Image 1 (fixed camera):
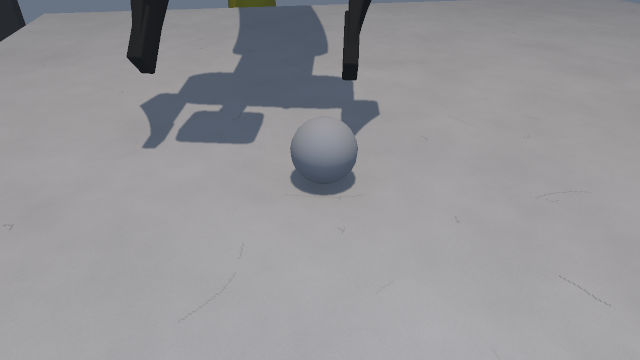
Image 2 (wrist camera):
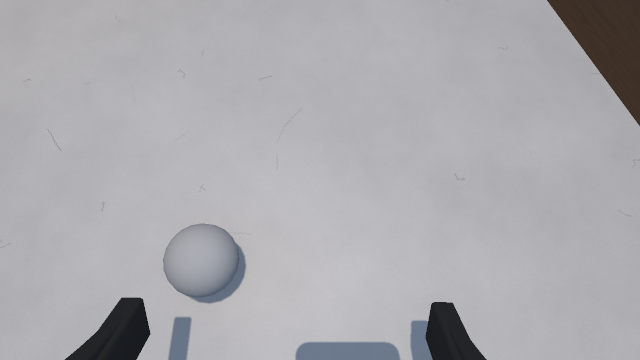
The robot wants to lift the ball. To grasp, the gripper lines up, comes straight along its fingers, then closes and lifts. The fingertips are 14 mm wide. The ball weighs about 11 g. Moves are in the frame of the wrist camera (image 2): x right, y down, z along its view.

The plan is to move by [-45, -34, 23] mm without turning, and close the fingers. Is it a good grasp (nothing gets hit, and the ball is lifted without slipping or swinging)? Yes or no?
No

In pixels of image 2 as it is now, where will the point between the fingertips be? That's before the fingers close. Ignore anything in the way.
[186, 215]

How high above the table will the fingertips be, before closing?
39 mm

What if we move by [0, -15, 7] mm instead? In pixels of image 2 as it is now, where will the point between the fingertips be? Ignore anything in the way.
[289, 270]

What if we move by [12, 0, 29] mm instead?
[322, 293]
